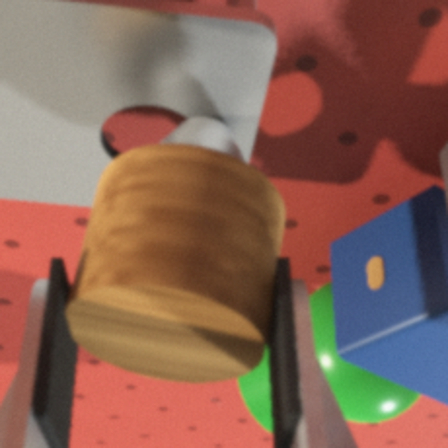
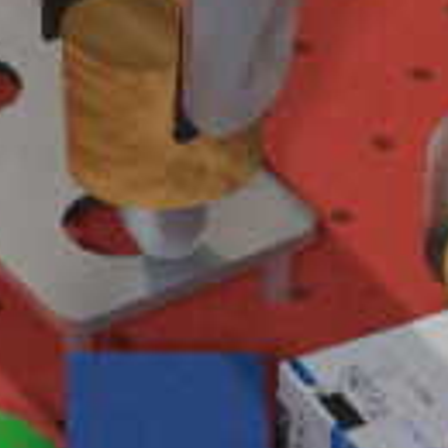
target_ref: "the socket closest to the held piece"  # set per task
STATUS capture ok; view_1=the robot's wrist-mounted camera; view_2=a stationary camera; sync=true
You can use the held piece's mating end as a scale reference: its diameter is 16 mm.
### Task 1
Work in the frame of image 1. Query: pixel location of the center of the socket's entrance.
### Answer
(150,141)
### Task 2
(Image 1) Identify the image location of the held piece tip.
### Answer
(205,136)
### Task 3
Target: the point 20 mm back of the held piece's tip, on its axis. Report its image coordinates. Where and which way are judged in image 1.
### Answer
(186,228)
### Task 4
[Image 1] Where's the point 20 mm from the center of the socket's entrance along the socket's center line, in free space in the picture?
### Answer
(141,232)
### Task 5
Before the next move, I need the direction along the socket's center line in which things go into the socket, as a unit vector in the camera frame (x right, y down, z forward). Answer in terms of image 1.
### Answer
[0.05, -0.85, 0.53]
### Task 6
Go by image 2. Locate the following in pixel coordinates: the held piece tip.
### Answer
(169,242)
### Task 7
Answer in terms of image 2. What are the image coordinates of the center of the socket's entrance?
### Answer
(118,222)
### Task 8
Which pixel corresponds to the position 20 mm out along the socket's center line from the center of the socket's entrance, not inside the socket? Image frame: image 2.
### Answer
(120,121)
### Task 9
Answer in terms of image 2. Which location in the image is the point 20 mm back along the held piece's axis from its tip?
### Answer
(163,134)
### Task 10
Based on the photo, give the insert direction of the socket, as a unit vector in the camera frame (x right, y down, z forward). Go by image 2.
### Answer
[0.00, 0.85, 0.52]
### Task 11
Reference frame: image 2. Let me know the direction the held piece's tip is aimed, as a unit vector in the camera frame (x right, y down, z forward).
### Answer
[0.07, 0.90, 0.44]
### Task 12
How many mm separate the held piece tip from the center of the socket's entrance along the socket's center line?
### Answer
0.7 mm
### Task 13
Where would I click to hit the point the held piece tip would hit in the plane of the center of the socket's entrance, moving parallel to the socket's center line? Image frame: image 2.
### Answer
(169,246)
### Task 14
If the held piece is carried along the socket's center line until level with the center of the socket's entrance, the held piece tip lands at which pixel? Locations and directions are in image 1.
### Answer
(205,133)
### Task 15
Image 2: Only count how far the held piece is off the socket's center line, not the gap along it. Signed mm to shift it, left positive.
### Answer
8.2 mm
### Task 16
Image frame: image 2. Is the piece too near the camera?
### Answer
Yes
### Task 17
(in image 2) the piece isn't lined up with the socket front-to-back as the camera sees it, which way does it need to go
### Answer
back, away from the camera
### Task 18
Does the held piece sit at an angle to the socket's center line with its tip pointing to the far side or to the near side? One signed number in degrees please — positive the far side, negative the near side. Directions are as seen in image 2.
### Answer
-5.1
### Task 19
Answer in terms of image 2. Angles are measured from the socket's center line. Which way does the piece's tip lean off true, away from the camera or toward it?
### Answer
Toward
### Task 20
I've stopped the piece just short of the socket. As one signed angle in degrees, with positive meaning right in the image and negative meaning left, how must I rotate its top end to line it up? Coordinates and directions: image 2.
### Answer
4.0°
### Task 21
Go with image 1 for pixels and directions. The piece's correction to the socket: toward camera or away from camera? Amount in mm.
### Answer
Away from camera, 3.1 mm.
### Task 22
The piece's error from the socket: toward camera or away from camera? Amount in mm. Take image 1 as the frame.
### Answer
Toward camera, 3.1 mm.
